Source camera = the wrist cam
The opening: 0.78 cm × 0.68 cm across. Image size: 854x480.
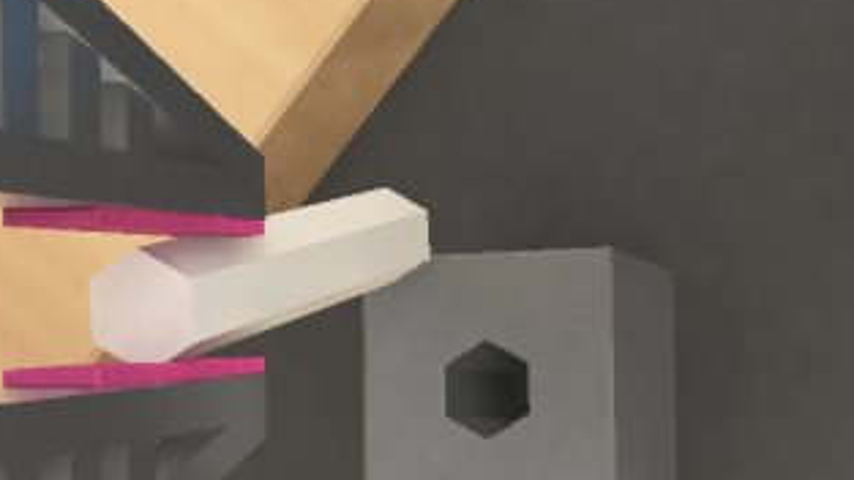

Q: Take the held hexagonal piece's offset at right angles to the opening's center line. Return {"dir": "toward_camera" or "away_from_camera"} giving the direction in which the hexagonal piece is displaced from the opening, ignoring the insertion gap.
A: {"dir": "away_from_camera"}

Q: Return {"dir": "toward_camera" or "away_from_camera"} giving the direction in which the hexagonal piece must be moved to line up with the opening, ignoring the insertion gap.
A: {"dir": "toward_camera"}

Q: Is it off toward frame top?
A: Yes

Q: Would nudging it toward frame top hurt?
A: Yes

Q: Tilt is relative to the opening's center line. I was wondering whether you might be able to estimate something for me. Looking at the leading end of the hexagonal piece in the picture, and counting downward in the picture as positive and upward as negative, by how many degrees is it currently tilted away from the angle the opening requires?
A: -13°

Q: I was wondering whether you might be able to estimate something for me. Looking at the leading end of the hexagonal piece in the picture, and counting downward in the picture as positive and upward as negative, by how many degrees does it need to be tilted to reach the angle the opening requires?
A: +13°

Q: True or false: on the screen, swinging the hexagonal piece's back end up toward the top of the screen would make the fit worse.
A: False
